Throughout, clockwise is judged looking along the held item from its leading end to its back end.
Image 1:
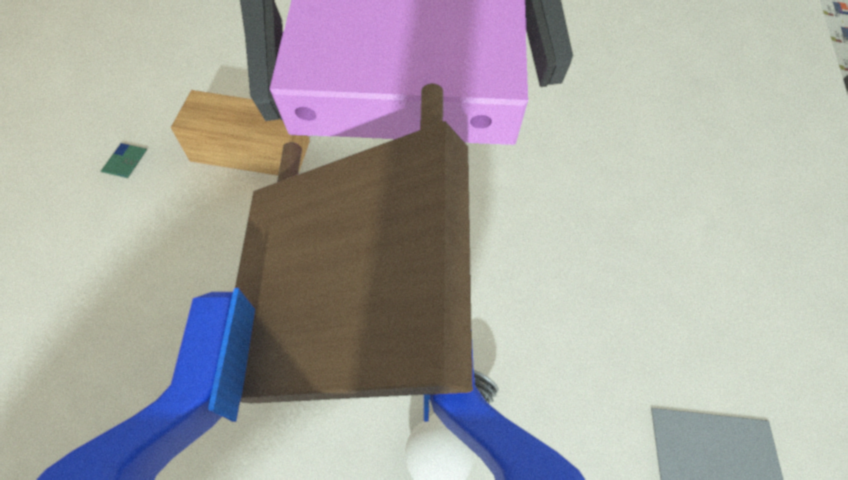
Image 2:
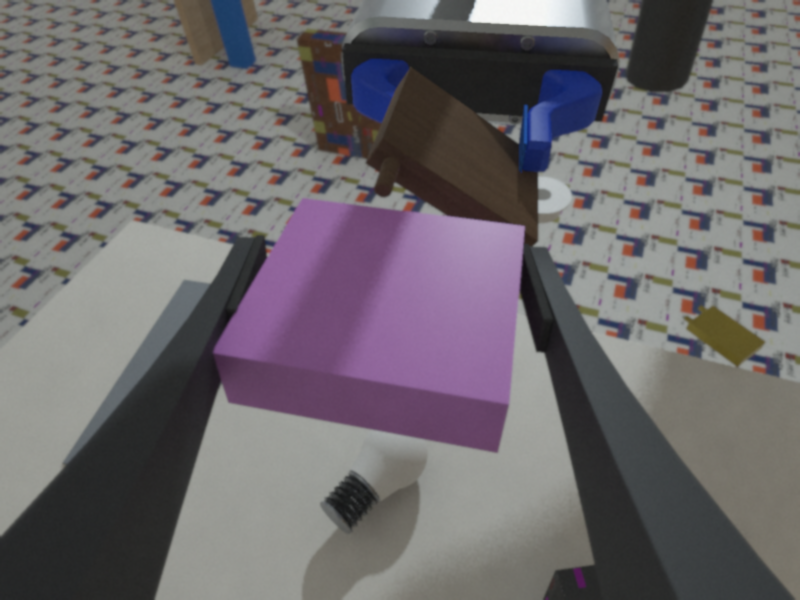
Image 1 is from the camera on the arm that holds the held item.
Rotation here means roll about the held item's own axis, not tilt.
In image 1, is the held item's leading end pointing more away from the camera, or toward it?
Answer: away
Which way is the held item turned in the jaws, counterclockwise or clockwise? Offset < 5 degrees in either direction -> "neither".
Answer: clockwise
